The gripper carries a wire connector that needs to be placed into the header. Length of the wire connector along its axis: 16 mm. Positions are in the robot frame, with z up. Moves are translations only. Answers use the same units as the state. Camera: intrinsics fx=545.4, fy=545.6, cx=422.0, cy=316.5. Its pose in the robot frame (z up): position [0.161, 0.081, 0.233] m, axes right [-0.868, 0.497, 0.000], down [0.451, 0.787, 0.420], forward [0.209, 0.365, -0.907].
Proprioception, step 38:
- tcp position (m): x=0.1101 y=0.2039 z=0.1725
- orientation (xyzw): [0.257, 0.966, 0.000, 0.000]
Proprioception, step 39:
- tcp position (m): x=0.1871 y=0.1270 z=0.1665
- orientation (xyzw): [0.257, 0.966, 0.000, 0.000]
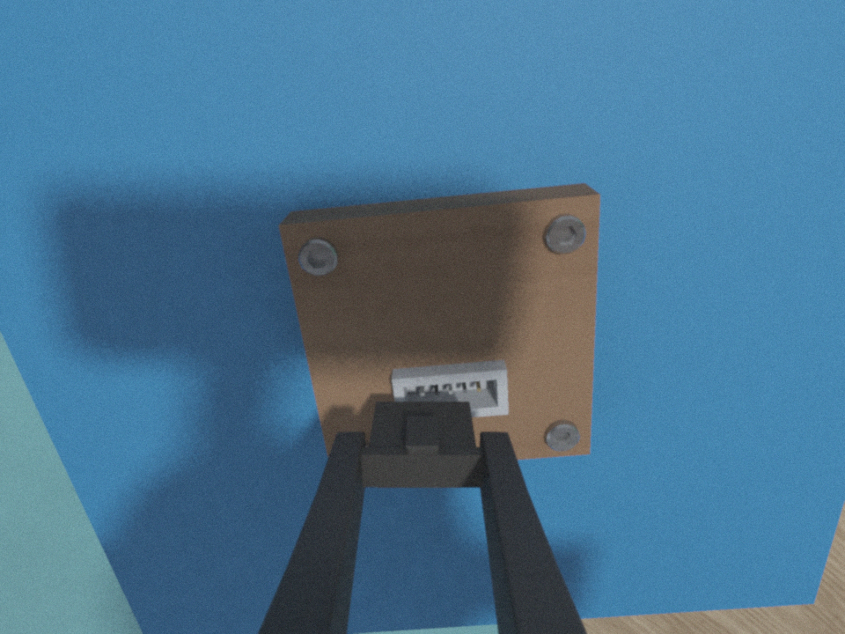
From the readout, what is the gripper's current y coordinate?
0.1270
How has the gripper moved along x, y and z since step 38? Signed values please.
x=0.0770 y=-0.0769 z=-0.0060
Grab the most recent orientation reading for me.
[0.257, 0.966, 0.000, 0.000]
